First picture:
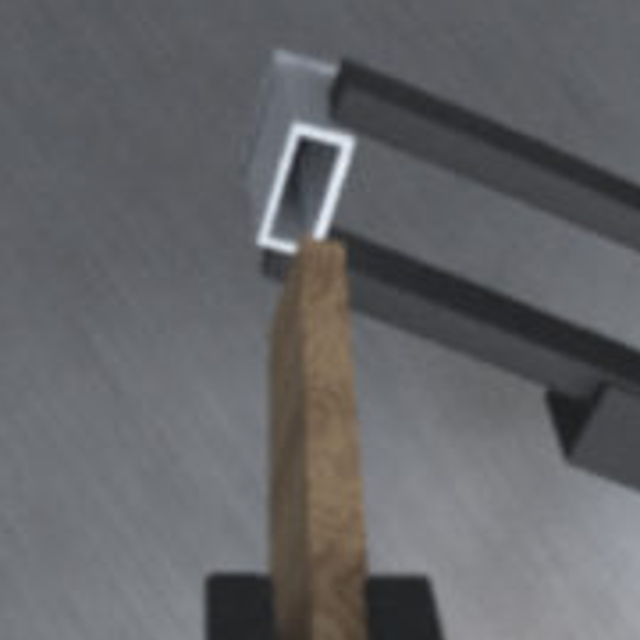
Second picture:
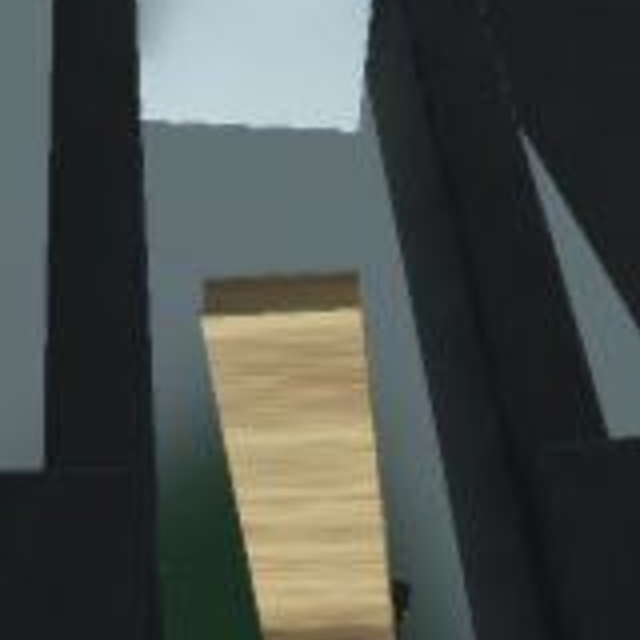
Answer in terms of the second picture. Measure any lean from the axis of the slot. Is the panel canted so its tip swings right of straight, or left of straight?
Left
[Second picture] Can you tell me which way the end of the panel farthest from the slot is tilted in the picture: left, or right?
Right
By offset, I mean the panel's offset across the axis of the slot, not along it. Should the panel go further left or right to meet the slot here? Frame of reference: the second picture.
left
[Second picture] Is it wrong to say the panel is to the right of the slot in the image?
No
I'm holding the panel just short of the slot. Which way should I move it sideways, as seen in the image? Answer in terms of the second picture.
Left.
